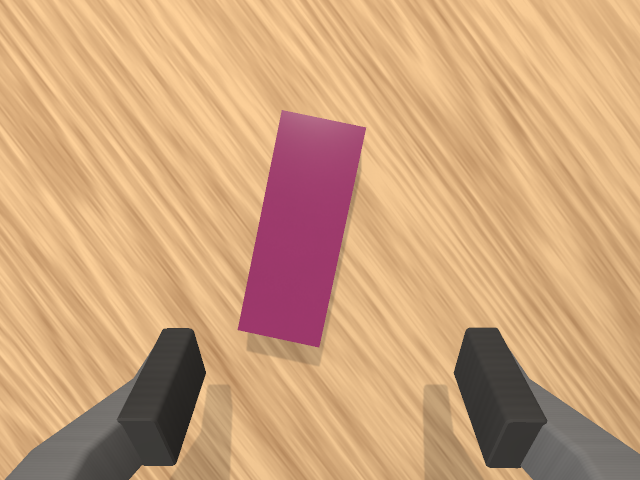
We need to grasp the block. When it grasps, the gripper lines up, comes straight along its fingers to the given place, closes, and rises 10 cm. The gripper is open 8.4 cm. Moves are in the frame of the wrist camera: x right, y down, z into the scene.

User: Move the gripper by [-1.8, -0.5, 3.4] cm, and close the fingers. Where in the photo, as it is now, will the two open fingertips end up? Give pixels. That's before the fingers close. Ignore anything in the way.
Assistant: [183, 316] and [383, 315]

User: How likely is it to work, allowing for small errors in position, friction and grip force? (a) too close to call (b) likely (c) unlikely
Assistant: b

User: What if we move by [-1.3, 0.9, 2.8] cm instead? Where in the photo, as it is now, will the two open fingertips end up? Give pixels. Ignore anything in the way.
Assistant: [192, 352] and [400, 352]

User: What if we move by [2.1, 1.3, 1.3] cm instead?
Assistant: [269, 376] and [503, 376]
